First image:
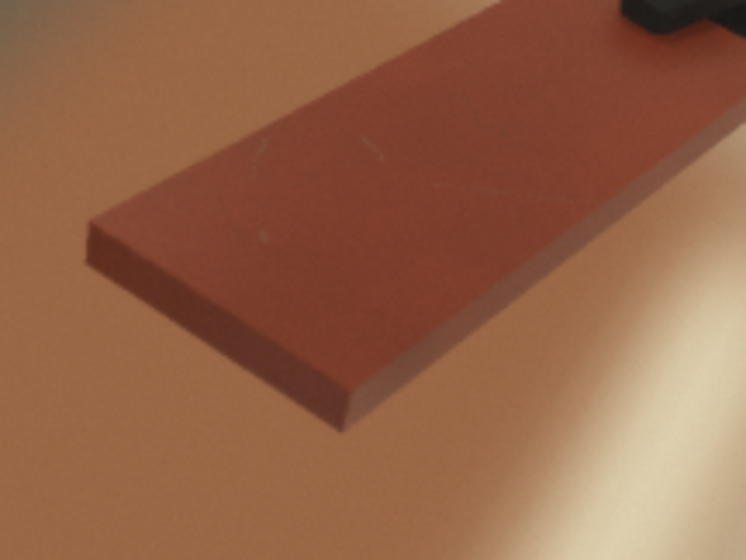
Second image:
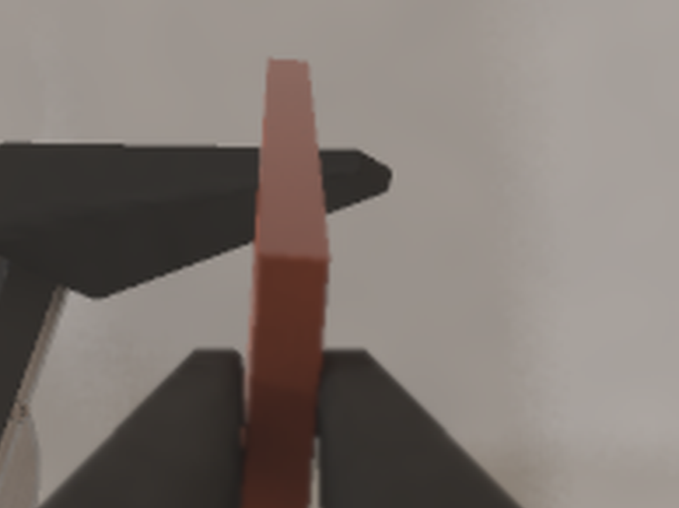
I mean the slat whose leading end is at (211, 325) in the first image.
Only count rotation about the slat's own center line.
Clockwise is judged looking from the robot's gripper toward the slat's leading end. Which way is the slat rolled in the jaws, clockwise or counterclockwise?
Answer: Clockwise
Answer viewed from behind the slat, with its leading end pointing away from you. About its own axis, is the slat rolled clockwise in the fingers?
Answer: Yes
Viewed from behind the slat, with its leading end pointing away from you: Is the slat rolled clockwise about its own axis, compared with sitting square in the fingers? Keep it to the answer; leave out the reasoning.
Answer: Yes
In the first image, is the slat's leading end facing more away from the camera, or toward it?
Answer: Toward
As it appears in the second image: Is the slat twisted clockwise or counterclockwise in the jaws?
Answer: Clockwise
